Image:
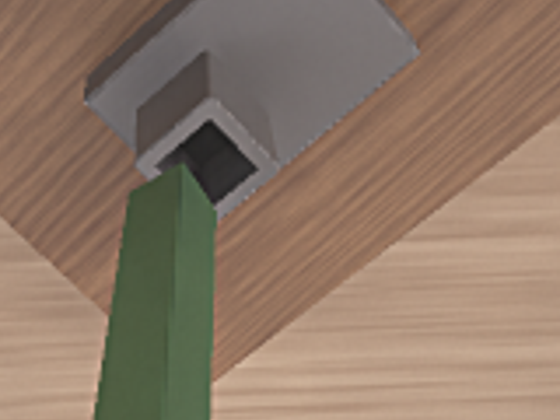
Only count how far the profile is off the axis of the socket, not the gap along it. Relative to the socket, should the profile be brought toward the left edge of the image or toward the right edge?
It should be brought toward the right edge.

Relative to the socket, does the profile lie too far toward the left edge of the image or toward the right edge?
It lies too far toward the left edge.

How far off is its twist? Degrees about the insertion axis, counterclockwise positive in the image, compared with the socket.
-10

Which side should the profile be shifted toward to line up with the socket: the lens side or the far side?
the far side

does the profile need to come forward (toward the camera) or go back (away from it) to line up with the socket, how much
back, 2.0 mm

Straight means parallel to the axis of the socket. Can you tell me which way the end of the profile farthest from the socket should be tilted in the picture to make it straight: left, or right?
Right

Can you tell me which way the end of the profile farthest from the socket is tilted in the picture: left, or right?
Left

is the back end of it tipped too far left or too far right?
left
